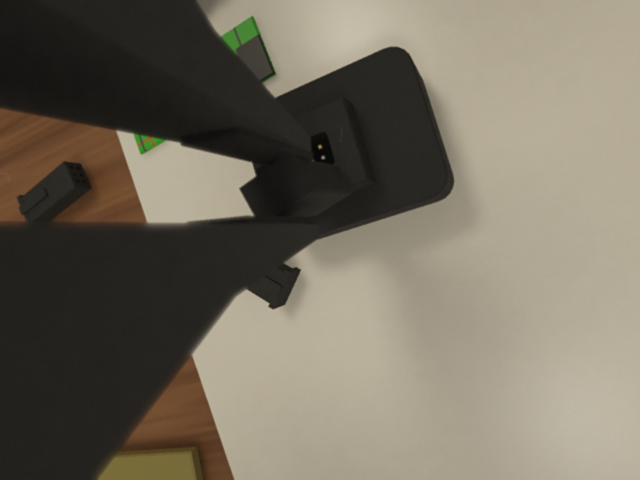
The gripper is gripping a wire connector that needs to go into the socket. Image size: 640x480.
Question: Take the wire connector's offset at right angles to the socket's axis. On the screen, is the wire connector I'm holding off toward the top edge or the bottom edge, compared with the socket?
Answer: bottom
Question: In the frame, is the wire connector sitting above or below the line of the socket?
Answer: Below
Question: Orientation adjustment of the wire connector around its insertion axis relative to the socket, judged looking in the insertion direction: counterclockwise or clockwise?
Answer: clockwise
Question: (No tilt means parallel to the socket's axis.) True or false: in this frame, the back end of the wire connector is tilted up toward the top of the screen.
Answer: False
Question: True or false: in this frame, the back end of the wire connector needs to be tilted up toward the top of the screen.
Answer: True
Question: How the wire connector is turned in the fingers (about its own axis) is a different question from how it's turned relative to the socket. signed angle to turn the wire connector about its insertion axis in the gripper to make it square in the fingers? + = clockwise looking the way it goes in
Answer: +25.7°
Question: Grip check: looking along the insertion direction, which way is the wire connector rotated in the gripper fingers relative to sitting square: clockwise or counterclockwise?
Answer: Counterclockwise
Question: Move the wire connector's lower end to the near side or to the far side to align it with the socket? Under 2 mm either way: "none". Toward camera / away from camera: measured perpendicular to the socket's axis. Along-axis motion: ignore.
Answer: Far side
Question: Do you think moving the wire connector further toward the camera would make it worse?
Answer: Yes
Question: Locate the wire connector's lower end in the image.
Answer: (325, 190)
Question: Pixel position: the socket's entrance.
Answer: (309, 155)
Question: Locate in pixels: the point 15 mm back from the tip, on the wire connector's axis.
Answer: (302, 190)
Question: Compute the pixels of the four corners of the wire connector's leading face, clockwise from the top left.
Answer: (299, 189), (336, 163), (353, 192), (315, 216)
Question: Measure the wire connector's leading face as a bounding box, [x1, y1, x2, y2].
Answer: [299, 163, 353, 216]
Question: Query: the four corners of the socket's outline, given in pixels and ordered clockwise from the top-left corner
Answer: (283, 147), (326, 130), (335, 163), (292, 179)
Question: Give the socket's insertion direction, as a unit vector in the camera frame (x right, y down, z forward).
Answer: [0.36, -0.02, 0.93]
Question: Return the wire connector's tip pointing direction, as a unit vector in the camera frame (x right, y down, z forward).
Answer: [0.36, -0.07, 0.93]
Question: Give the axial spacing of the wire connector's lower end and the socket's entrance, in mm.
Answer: 0.5
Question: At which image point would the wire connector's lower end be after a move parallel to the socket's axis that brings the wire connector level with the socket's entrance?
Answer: (326, 190)
